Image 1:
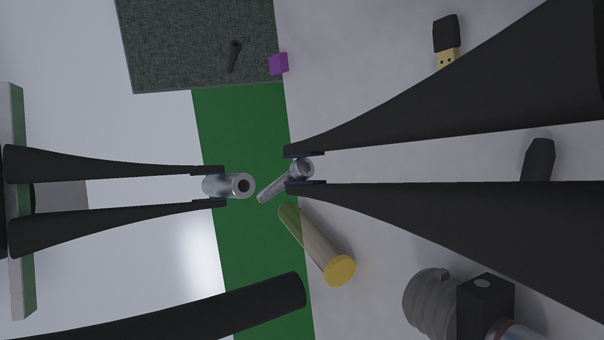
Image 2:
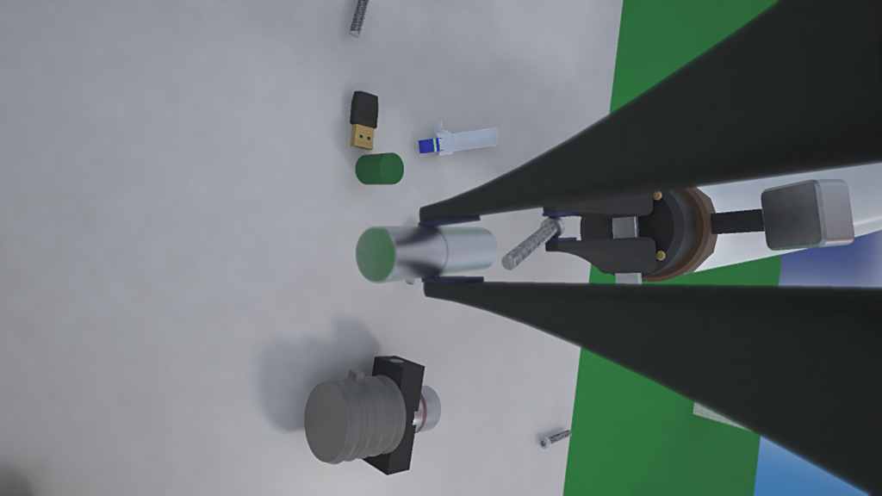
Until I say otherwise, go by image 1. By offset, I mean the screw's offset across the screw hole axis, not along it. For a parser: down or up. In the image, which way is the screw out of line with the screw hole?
down
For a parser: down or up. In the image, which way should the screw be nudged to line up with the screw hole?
up
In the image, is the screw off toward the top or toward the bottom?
Bottom
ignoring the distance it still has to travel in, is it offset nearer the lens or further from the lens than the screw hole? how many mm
further from the lens, 1 mm
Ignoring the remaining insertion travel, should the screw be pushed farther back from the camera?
No.
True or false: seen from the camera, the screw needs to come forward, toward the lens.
True
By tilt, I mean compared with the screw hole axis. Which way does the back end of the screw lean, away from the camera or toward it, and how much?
Toward the camera, 4 degrees.
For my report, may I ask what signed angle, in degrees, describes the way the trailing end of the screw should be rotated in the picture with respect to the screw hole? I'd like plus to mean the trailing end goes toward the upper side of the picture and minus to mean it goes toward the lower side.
-18°
